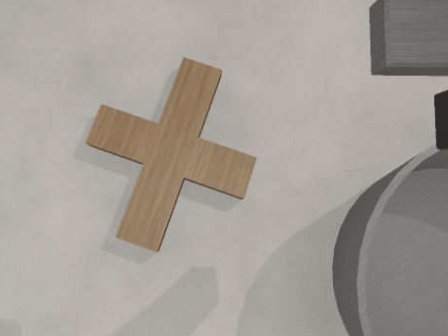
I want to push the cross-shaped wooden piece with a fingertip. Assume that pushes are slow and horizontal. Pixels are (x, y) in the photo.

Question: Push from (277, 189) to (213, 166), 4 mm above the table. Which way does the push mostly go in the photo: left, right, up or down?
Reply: left

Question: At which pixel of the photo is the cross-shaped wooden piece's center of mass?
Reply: (171, 151)

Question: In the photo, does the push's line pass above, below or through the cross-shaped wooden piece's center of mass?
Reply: Through it

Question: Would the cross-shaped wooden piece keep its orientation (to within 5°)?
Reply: Yes
